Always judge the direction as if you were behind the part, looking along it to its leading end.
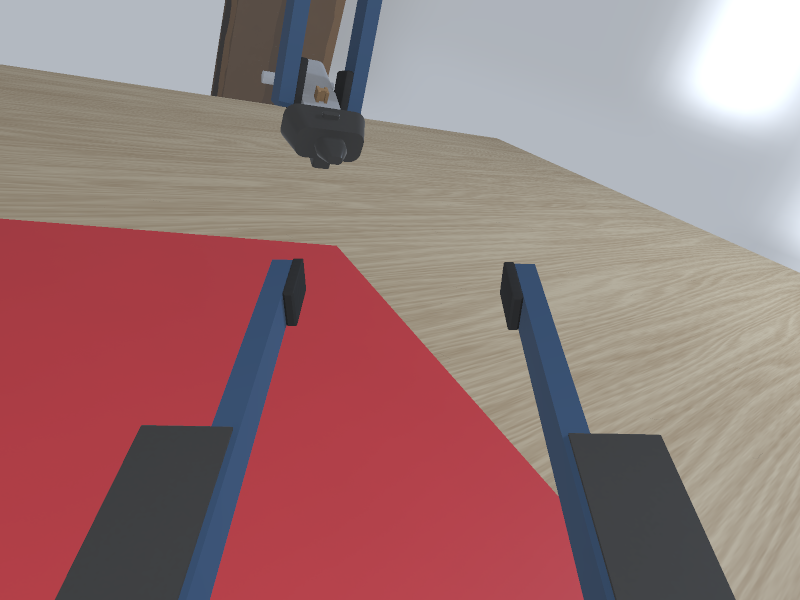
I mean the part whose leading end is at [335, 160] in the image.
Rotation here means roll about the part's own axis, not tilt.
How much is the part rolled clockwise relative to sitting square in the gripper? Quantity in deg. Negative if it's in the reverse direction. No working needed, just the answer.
6

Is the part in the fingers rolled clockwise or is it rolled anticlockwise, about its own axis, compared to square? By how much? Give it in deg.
Clockwise, 6°

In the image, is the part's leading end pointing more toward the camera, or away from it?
Toward
